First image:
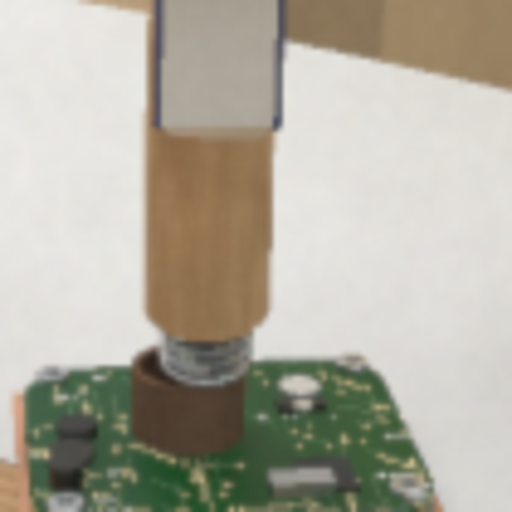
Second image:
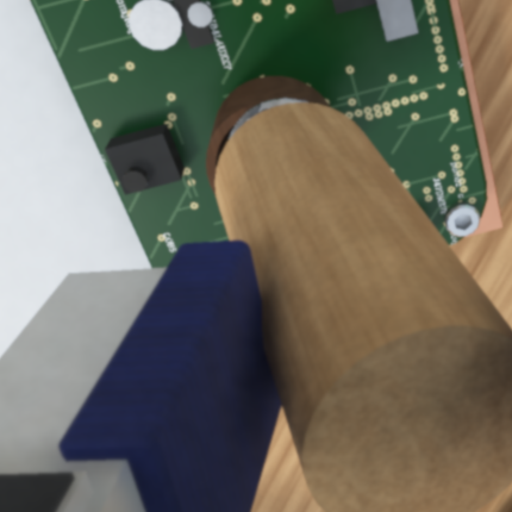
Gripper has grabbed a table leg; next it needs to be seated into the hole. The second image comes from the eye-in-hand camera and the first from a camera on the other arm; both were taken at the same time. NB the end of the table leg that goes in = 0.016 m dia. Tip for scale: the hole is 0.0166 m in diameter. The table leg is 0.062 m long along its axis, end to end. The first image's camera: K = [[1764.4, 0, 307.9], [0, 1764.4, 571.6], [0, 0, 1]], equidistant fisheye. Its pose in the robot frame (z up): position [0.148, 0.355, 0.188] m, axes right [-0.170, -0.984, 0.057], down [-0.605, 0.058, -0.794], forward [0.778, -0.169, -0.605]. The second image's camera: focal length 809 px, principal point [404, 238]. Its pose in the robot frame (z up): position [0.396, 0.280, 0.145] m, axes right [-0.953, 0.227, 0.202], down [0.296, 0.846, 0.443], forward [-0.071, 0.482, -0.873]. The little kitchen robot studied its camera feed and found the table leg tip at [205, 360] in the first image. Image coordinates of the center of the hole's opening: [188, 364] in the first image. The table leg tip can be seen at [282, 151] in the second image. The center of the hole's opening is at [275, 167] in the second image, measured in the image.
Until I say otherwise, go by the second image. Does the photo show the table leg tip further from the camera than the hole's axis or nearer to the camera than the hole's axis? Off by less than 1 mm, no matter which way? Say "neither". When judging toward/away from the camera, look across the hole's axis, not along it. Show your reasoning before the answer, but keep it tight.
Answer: The second image: tip at [282, 151], hole at [275, 167]
The first image: tip at [205, 360], hole at [188, 364]
Let g be the gap along the axis, d the offset away from the second image's camera, and s the offset to the right in the second image
s ≈ 0.9 mm
In the second image it looks -2.3 mm out along the axis: 0.39 g + 0.92 d - 0.01 s = -2.3
In the first image it looks 0.7 mm out along the axis: 0.9 g + 0.1 d - 0.42 s = 0.7
Solving: g = 1.5 mm, d = -3.1 mm
So: Nearer
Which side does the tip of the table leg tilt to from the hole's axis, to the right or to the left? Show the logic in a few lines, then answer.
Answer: Tip at [282, 151]
50 mm back along its center line: [383, 346]
If it were straight, that would be at [274, 369]
The difference has a component of 108.6 px to the right
At about 11.61 px/mm, that's 108.6 / 11.61 = 9.4 mm
Its tail end leans asin(9.4 / 50) = 11° that way, so its tip points to the left
So: Left
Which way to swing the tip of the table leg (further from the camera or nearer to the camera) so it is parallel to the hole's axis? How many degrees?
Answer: Nearer, 2°
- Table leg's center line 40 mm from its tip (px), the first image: [209, 152]
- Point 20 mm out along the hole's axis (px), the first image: [190, 254]
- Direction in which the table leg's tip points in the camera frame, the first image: [-0.05, 0.73, 0.69]
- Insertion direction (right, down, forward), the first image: [-0.04, 0.84, 0.53]
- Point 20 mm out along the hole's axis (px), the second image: [271, 231]
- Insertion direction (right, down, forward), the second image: [-0.12, -0.47, 0.88]
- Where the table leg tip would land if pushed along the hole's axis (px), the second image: [282, 146]
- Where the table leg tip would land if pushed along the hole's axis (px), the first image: [205, 368]
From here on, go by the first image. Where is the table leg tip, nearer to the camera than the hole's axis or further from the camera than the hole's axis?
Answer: Nearer
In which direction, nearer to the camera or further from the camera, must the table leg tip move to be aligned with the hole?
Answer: Further
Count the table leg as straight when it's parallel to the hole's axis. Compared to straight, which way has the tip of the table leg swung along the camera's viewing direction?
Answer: Away from the camera
